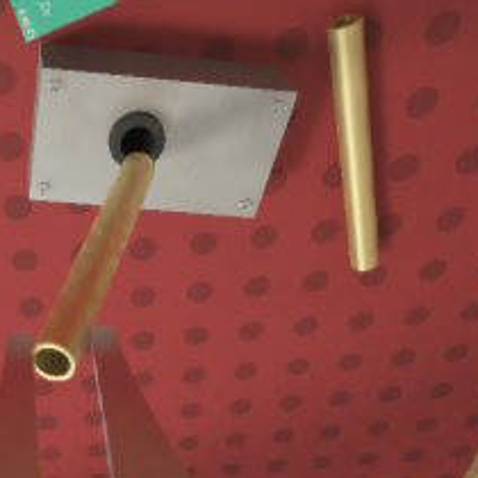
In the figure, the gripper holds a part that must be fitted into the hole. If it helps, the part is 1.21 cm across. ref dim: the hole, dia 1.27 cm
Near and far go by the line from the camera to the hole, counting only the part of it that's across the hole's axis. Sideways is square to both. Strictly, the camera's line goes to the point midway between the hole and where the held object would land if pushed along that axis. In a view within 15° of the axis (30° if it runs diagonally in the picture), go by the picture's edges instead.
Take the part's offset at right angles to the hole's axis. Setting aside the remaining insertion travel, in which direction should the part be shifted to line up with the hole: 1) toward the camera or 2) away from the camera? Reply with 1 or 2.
1
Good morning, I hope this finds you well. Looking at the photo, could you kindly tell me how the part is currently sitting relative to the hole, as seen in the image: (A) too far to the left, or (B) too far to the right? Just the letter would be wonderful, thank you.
A
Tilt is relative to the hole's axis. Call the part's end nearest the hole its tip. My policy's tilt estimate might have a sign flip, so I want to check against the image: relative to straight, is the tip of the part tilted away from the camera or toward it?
The tip is tilted away from the camera.
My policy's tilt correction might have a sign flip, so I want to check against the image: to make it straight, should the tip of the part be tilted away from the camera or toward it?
The tip should be tilted toward the camera.
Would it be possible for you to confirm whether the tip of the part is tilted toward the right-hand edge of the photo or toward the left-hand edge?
It is tilted toward the right-hand edge.
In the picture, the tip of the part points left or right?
right
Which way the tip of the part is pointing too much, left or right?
It points too much to the right.
